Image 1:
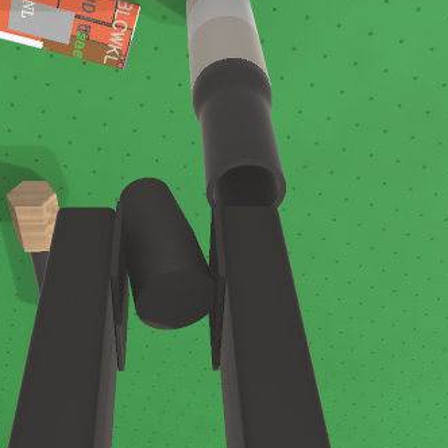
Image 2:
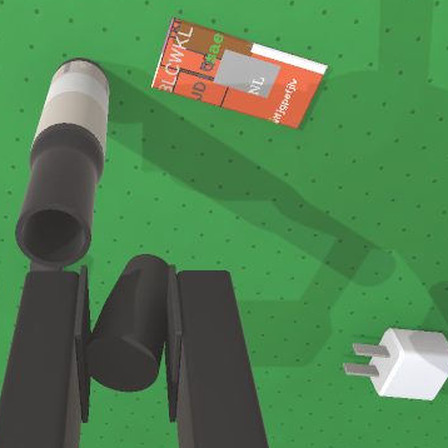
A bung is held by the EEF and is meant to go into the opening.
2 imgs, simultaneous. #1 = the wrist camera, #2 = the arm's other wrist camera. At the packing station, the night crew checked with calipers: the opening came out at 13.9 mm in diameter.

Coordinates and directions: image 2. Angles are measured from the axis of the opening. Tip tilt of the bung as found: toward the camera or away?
As found, the tip is tilted 2° toward the camera.

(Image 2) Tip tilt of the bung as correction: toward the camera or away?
As correction, the tip should be tilted 2° away from the camera.

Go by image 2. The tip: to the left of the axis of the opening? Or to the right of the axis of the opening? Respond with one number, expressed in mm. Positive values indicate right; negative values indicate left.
+21.3

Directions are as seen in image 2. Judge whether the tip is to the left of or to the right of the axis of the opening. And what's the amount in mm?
right, 21.3 mm

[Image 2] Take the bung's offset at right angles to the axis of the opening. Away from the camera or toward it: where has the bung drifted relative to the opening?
Away from it
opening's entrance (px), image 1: (246, 191)
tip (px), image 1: (145, 198)
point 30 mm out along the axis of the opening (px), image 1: (262, 298)
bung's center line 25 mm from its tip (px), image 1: (173, 288)
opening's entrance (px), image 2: (53, 236)
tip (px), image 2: (148, 273)
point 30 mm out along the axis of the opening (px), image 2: (36, 325)
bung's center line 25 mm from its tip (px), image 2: (123, 354)
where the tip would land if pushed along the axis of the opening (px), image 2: (147, 253)
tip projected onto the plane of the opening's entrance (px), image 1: (146, 174)
